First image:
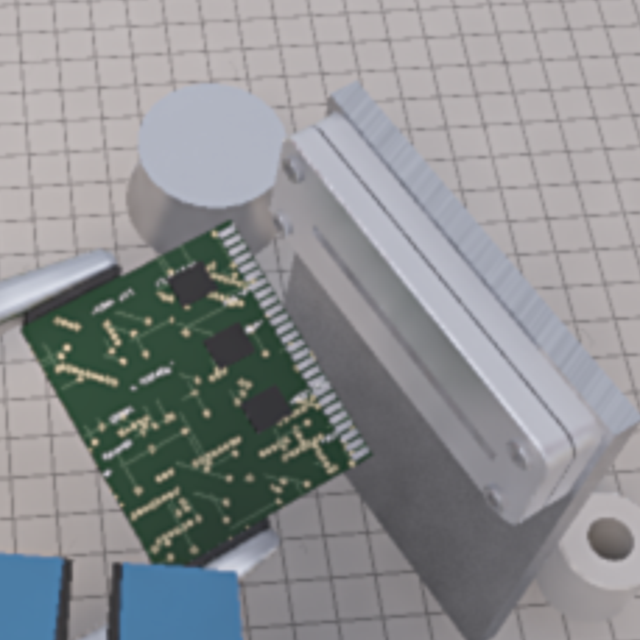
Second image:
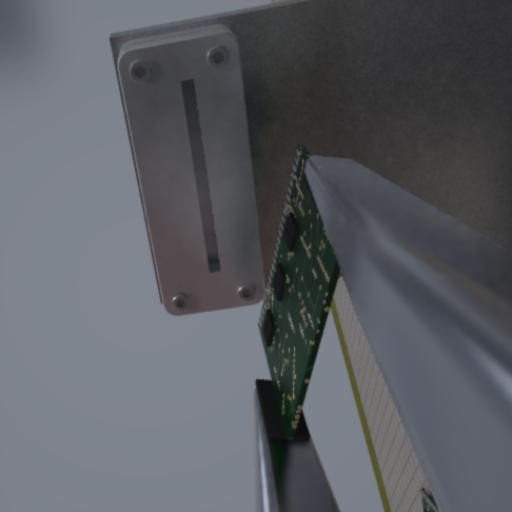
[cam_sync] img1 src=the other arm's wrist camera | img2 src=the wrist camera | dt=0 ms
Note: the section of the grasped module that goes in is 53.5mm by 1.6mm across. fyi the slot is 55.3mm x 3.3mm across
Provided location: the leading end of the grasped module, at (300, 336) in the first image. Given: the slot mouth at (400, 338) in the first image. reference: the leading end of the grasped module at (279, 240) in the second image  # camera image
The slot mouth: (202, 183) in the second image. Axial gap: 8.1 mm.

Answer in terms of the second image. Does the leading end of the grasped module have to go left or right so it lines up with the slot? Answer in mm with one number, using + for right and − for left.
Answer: -15.5
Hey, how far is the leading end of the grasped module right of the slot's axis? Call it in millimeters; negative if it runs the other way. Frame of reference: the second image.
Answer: 15.5
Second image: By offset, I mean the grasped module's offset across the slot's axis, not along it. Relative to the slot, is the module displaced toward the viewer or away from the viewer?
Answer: Away from the viewer
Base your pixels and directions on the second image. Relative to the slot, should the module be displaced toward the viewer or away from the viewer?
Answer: Toward the viewer
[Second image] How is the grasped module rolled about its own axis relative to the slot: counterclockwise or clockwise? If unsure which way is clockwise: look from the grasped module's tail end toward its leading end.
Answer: Clockwise
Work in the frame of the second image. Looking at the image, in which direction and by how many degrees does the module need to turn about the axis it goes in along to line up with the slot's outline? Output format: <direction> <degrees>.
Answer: counterclockwise 16.1
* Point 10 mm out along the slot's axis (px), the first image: (355, 363)
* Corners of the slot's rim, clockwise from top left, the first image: (314, 223), (496, 454), (492, 462), (312, 233)
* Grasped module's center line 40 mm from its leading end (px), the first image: (125, 432)
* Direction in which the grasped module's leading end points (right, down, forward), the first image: [0.86, -0.44, 0.28]
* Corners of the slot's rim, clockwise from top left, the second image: (180, 81), (193, 78), (221, 271), (209, 273)
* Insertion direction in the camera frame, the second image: [0.01, -0.49, 0.87]
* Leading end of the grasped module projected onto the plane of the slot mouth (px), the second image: (274, 228)
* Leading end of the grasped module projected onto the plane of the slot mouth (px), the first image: (334, 317)
